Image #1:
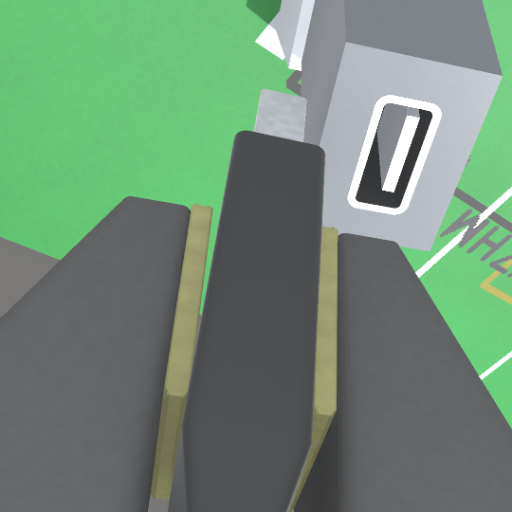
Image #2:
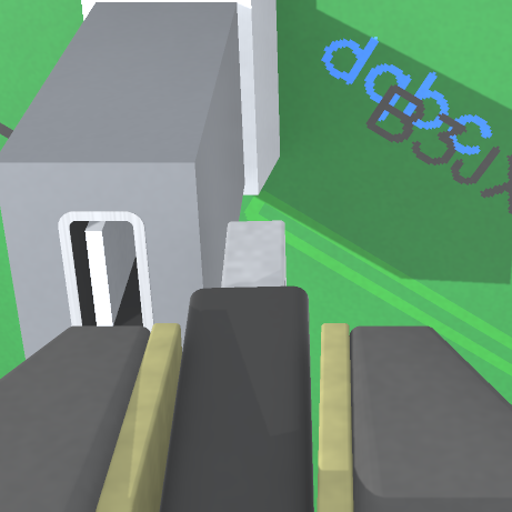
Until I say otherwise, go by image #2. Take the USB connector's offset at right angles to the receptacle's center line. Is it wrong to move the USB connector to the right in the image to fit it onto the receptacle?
Yes
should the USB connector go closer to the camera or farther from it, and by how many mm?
farther from the camera, 3.8 mm
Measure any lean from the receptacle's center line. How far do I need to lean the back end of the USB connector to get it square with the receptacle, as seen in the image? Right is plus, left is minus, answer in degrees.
-3°
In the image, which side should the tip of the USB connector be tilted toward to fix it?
Right
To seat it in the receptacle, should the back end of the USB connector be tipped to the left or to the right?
left
